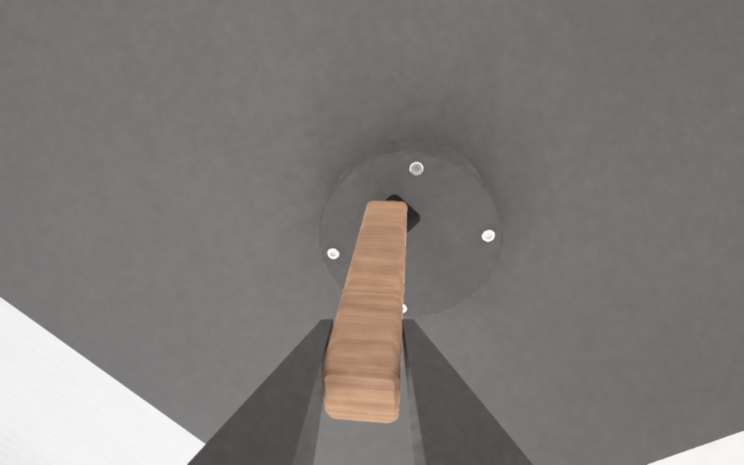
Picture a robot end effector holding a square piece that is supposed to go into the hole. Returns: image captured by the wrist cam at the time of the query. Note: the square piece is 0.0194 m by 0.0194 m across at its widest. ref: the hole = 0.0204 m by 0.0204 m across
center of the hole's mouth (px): [395, 218]
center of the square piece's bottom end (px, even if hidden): [386, 218]
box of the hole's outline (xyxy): [367, 191, 423, 243]
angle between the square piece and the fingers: 11.7°
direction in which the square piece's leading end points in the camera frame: [0.10, -0.49, 0.87]
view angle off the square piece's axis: 27.3°
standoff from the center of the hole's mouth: 8 mm
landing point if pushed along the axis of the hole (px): [387, 212]
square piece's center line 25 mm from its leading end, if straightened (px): [383, 240]
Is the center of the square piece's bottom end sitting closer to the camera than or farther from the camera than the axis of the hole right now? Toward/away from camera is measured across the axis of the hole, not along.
closer
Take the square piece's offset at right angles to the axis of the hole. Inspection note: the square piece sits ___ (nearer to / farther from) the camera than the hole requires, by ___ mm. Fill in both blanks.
Nearer to, 3 mm
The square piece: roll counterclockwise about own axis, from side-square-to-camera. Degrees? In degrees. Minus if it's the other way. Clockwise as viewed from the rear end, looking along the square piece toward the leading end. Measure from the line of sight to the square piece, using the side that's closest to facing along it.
7.6
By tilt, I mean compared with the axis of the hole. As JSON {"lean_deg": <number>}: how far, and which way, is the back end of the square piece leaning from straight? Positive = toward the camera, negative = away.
{"lean_deg": -4.7}
